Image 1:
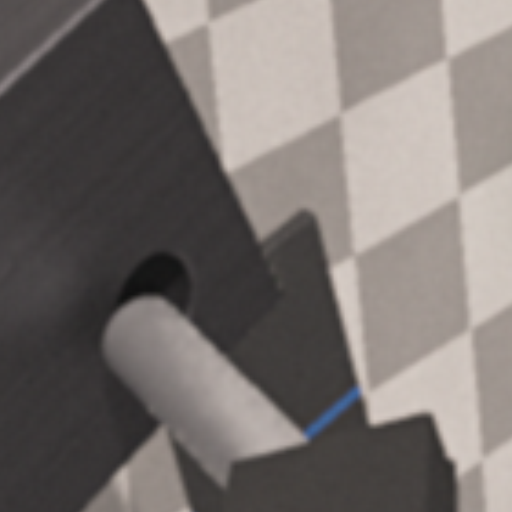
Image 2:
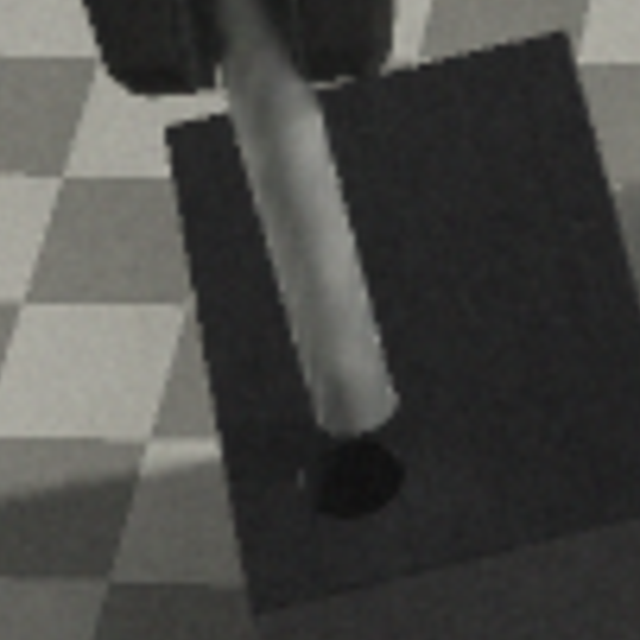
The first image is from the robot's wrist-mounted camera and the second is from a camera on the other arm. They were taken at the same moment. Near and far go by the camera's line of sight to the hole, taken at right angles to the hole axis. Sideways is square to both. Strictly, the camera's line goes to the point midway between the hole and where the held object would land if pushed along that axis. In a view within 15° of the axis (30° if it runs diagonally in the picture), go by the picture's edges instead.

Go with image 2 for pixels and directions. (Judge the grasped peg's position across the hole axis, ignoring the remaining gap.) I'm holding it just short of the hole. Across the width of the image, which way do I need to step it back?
To the left.

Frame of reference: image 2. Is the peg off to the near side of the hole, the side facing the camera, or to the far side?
far

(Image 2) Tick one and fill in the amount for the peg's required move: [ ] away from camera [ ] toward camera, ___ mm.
Toward camera, 3.6 mm

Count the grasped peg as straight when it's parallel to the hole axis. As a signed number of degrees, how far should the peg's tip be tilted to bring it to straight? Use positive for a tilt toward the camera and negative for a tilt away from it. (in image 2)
-13°

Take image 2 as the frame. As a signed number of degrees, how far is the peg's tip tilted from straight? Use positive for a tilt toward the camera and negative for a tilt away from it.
+13°

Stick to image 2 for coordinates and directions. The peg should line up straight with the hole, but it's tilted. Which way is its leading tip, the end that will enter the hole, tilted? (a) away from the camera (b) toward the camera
b
